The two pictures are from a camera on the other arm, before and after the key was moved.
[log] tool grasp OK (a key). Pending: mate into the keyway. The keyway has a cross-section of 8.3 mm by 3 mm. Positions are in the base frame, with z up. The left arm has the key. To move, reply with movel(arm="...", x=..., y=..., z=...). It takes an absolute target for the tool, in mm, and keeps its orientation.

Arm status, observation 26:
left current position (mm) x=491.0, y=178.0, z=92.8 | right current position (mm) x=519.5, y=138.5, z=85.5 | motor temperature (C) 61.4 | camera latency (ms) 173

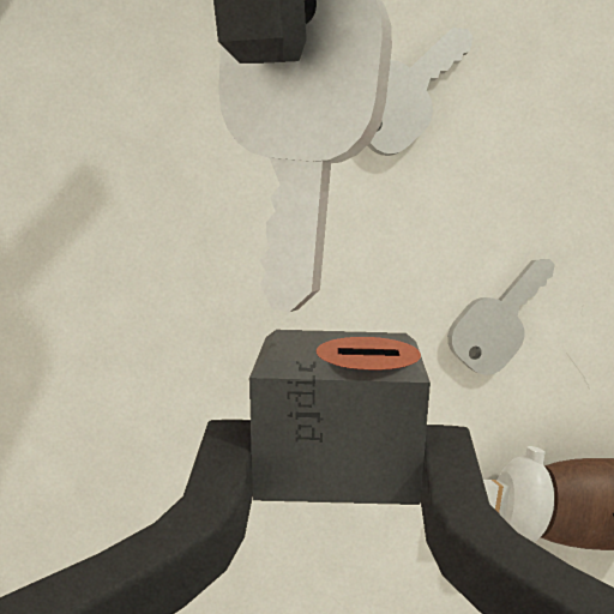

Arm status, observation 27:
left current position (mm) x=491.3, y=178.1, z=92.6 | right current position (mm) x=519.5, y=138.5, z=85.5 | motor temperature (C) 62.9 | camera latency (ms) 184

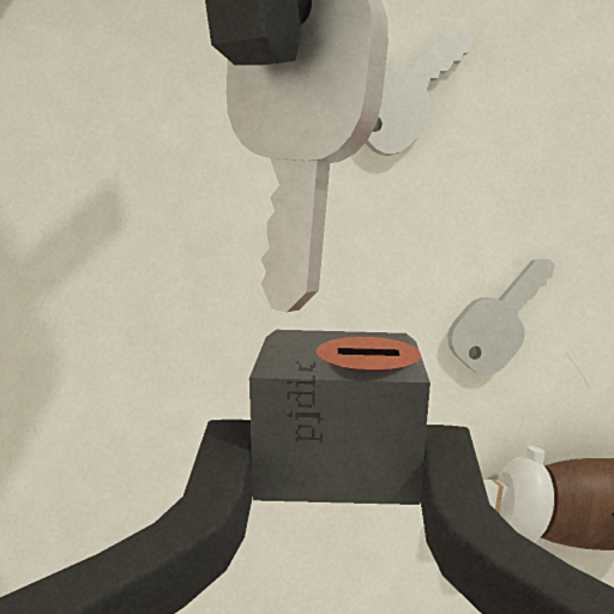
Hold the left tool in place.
movel(arm="left", x=491.3, y=178.1, z=92.6)
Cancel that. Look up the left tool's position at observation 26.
x=491.0, y=178.0, z=92.8
